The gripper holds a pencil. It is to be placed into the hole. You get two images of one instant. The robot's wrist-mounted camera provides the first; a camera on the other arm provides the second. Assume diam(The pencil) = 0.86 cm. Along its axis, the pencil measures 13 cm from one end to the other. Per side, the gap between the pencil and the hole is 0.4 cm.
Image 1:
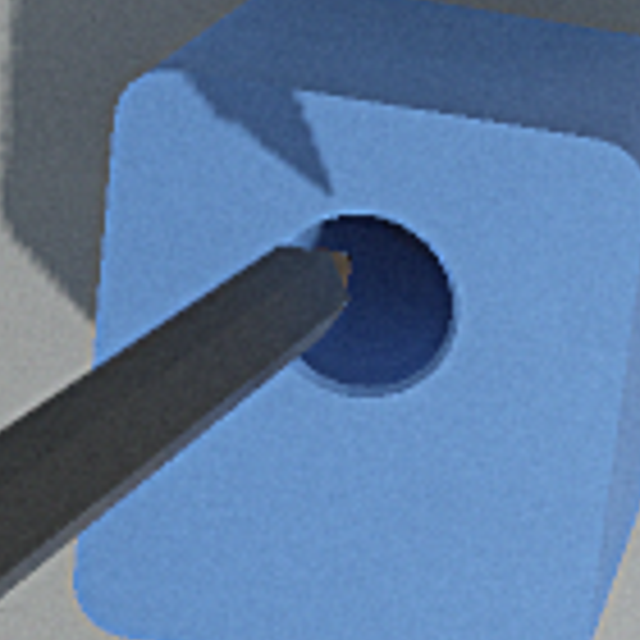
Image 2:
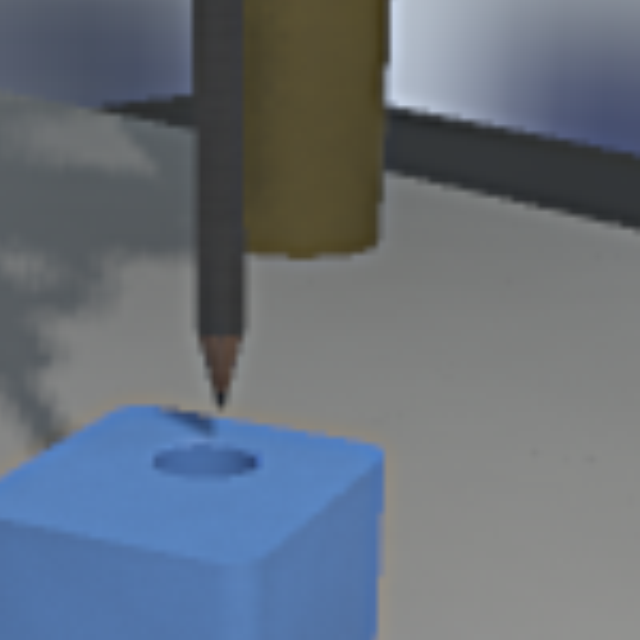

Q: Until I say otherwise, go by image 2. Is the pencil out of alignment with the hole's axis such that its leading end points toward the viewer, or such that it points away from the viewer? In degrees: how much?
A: toward, 5°
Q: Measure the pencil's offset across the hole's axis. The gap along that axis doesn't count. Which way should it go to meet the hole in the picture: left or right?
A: Left
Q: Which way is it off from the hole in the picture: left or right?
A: Right
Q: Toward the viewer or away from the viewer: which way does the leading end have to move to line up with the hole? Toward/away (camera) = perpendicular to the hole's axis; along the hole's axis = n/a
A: toward
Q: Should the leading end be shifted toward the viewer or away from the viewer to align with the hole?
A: toward
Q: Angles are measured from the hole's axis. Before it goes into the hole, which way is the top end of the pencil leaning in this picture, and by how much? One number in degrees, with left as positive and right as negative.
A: 2°
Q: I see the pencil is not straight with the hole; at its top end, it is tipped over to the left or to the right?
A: It is tipped to the left.
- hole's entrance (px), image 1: [360, 303]
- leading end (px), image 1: [346, 257]
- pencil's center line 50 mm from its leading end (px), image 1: [126, 419]
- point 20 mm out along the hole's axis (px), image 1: [301, 379]
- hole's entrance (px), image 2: [205, 458]
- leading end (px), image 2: [221, 409]
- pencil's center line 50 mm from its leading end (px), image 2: [218, 97]
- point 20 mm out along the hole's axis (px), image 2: [207, 337]
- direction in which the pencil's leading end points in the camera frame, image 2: [-0.01, 0.96, 0.27]
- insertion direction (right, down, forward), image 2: [-0.04, 0.93, 0.35]
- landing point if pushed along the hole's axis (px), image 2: [220, 445]
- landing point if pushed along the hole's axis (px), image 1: [363, 236]
